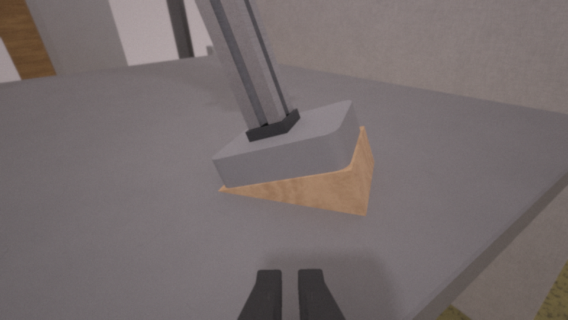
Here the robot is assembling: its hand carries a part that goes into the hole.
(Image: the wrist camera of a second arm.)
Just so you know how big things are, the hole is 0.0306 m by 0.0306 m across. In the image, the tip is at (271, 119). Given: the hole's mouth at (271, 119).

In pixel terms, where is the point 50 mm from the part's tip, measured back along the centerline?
(248, 58)
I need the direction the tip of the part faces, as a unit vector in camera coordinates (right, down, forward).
[0.34, 0.88, 0.33]
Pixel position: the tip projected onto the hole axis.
(271, 119)
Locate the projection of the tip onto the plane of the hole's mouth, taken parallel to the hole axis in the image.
(271, 119)
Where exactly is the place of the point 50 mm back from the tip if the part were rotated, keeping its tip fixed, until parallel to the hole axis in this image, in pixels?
(248, 58)
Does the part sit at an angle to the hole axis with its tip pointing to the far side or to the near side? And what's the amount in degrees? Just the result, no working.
near side, 1°
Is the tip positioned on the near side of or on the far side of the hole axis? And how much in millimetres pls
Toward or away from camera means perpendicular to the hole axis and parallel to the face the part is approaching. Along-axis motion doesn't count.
Can't tell exactly from this view: probably between 15.0 mm to the near side and 3.0 mm to the far side. A closer look or another angle would help.
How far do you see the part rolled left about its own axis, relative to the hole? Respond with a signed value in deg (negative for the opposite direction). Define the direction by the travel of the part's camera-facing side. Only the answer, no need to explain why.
0
